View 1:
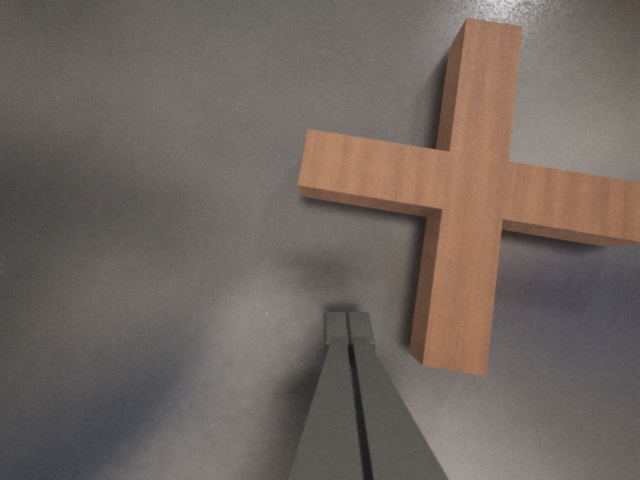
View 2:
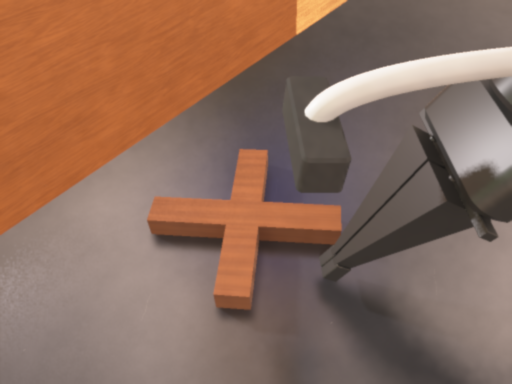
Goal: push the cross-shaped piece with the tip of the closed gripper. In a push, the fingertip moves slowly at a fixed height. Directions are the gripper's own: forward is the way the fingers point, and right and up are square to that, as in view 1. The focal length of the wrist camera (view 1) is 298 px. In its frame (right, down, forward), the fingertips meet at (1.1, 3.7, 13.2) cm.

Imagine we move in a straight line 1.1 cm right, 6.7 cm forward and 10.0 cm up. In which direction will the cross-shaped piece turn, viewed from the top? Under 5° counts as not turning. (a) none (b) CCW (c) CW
c

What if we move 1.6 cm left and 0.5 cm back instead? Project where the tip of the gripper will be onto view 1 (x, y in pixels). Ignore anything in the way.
(309, 331)

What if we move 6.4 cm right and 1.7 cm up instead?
(501, 292)
